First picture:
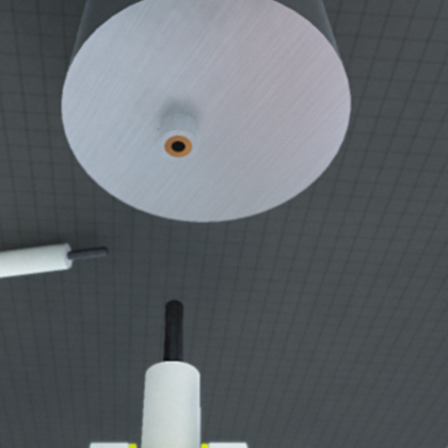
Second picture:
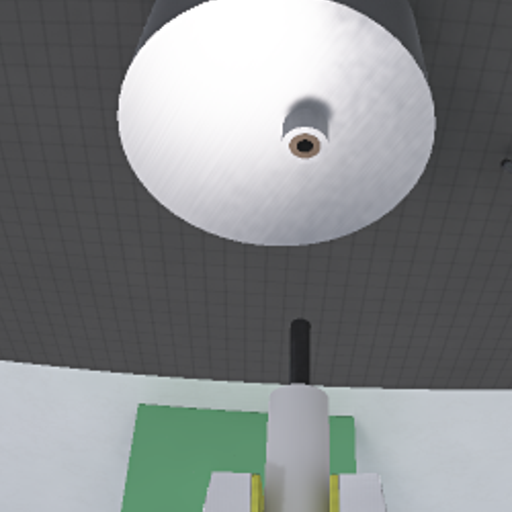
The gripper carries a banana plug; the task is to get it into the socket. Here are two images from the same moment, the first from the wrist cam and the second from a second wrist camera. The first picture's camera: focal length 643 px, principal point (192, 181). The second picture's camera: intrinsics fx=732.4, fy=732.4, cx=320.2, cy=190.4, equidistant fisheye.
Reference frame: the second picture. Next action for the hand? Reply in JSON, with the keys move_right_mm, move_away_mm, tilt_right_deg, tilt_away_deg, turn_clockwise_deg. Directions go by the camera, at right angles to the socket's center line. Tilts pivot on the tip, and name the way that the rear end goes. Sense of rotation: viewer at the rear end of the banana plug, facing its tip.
{"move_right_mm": 0.0, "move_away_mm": 0.0, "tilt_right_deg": 0, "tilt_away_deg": 0, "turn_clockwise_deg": 0}
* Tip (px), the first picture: (174, 303)
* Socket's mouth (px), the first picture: (178, 146)
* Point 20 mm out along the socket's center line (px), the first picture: (177, 194)
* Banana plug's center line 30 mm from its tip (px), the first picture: (171, 433)
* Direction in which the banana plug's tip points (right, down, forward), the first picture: [0.00, -0.68, 0.74]
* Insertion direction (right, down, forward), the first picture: [0.00, -0.67, 0.74]
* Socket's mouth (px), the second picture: (304, 146)
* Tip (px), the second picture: (300, 322)
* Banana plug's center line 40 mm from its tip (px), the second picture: (296, 511)
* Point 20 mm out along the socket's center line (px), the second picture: (303, 200)
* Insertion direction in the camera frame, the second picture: [0.00, -0.67, 0.74]
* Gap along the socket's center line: 55 mm
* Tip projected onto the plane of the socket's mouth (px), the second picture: (304, 146)
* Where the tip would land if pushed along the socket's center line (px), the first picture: (178, 146)
